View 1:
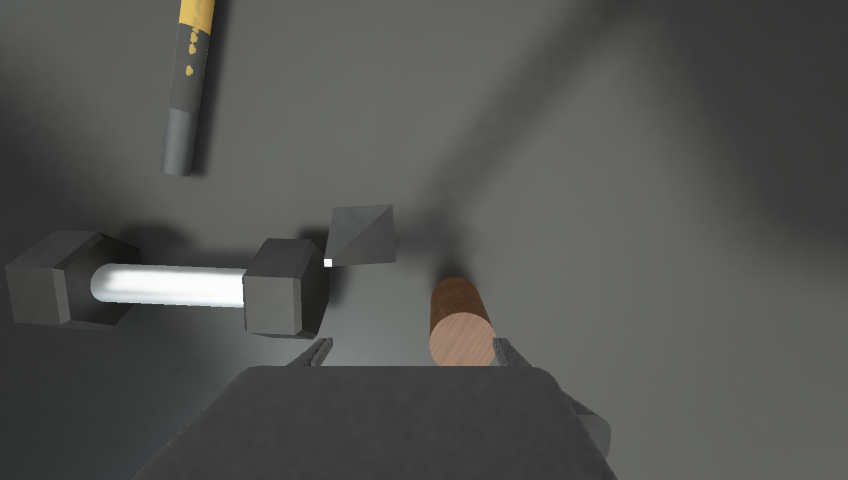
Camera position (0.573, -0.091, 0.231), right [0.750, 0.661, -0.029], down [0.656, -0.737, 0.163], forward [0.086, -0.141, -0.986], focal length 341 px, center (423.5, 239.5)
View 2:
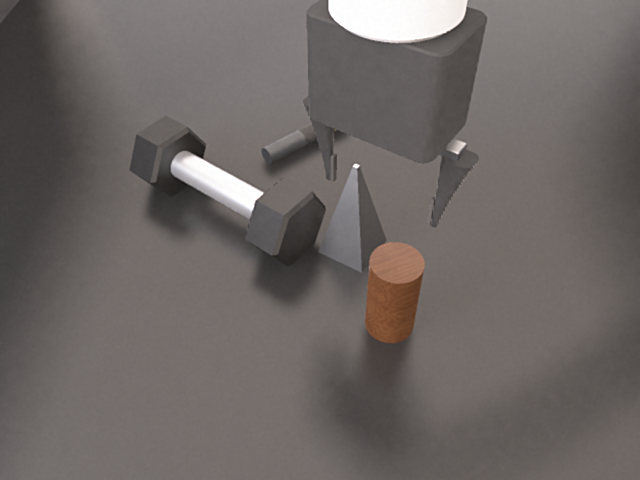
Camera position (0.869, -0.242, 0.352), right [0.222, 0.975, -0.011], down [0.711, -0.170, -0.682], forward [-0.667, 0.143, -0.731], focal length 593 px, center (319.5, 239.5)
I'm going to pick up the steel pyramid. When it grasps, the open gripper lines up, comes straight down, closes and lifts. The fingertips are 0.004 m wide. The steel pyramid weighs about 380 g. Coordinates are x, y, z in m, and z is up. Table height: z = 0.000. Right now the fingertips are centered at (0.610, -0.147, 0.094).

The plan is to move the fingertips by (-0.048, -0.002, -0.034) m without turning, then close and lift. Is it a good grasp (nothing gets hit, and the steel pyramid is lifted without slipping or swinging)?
Yes.

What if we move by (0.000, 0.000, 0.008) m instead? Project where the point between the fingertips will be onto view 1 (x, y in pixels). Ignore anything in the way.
(410, 350)

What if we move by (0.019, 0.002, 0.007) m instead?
(448, 374)

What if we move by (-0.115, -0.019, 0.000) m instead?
(167, 195)

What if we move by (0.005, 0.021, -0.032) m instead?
(451, 290)
